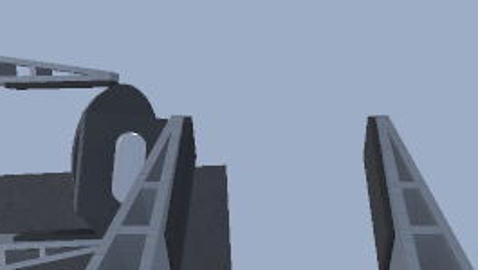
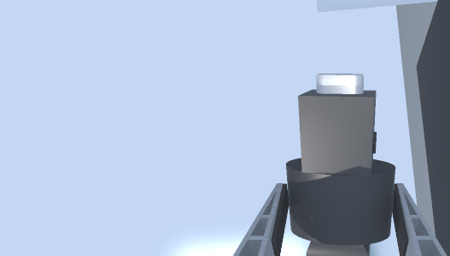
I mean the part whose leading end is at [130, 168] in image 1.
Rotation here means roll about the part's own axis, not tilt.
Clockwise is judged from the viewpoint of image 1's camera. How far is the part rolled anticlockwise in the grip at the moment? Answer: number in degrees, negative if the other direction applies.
-8.0
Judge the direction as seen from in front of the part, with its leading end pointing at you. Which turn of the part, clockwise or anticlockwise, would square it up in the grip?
anticlockwise
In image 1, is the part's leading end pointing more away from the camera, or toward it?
toward
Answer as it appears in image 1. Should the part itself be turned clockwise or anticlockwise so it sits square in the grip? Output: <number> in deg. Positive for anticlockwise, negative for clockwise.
8.0
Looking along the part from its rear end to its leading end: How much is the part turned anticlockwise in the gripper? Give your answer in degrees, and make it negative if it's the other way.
8.0
